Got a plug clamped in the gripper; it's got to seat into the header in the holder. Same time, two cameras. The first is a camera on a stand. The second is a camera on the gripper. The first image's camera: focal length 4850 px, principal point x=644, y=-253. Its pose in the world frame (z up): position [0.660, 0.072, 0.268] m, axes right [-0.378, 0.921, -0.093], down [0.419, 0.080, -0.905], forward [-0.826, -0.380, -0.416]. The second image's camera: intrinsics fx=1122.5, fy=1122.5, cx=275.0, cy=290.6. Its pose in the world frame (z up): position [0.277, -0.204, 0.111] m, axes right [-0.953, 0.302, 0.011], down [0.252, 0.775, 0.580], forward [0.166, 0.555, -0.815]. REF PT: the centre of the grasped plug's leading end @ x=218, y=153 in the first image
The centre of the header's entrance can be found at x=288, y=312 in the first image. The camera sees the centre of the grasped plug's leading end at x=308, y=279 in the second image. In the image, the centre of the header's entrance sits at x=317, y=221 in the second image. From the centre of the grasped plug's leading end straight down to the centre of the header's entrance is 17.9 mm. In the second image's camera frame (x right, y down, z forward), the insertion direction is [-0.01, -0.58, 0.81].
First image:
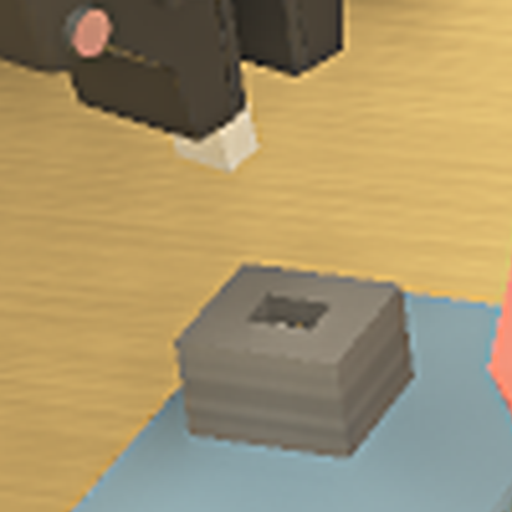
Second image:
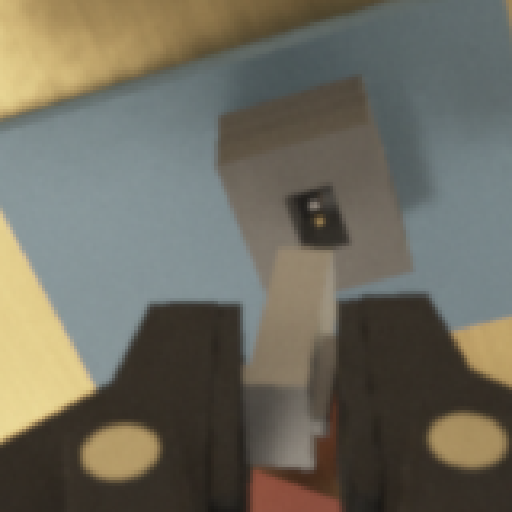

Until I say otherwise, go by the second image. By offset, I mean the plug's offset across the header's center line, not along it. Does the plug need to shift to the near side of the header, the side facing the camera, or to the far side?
far

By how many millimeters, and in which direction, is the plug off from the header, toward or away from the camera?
5.4 mm toward the camera

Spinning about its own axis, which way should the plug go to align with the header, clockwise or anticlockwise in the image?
It should go anticlockwise.

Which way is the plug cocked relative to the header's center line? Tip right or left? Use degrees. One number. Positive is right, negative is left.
+9.7
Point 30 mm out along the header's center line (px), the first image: x=251, y=53
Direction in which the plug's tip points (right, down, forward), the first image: [0.15, 0.82, 0.55]
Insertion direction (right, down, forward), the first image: [0.09, 0.90, 0.42]
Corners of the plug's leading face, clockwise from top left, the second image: x=279, y=245, x=332, y=247, x=336, y=312, x=285, y=309
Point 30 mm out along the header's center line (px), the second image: x=333, y=419
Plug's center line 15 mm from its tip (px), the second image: x=282, y=400
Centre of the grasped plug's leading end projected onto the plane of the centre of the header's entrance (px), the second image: x=302, y=176
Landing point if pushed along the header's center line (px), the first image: x=240, y=305
